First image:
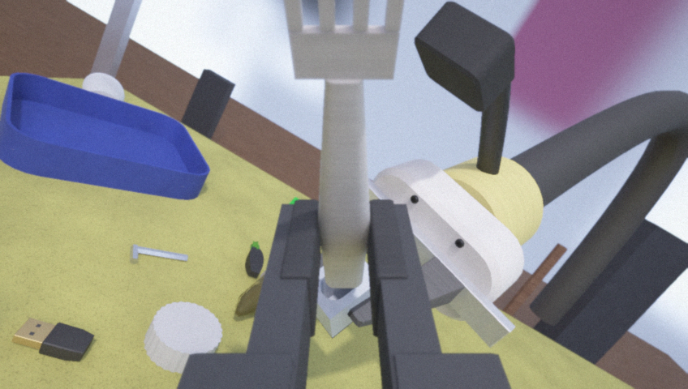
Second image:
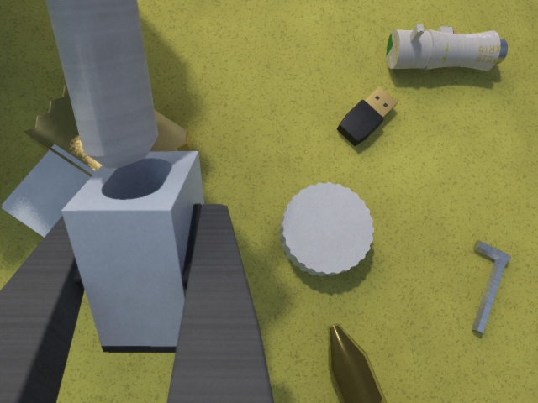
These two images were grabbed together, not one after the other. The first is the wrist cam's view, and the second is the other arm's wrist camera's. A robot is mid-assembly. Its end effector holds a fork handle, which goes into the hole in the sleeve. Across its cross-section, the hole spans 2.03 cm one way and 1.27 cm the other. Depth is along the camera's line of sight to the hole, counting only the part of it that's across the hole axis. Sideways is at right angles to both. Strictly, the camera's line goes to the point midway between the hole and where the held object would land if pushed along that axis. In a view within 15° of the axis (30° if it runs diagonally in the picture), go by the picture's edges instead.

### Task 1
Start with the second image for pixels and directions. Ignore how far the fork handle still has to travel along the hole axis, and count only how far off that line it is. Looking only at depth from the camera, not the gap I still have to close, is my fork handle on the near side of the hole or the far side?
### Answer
It's on the far side.
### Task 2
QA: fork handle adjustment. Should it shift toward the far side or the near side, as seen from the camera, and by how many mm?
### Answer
Near side, 0.9 mm
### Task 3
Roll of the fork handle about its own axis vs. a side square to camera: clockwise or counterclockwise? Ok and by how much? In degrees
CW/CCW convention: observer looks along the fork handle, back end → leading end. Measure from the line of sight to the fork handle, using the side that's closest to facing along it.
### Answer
Counterclockwise, 29 degrees
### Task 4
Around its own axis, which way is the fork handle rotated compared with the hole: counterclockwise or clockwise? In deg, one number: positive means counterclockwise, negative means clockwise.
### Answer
-38
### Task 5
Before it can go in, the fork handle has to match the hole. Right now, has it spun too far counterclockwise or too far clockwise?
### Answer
clockwise
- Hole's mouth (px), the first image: (341, 280)
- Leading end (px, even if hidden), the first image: (344, 281)
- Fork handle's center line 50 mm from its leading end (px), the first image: (344, 230)
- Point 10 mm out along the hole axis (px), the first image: (341, 272)
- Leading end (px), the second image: (125, 159)
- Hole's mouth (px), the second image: (138, 177)
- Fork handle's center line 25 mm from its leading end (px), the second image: (101, 37)
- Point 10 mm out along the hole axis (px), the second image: (130, 133)
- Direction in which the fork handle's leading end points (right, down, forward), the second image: [0.02, 0.88, 0.48]
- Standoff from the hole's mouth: 4.1 mm
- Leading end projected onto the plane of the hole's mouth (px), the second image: (129, 176)
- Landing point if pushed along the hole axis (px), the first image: (344, 284)
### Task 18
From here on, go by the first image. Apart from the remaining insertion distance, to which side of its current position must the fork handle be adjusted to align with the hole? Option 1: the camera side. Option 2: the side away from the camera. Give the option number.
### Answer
2
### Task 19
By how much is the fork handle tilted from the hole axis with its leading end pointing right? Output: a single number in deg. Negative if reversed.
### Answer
0
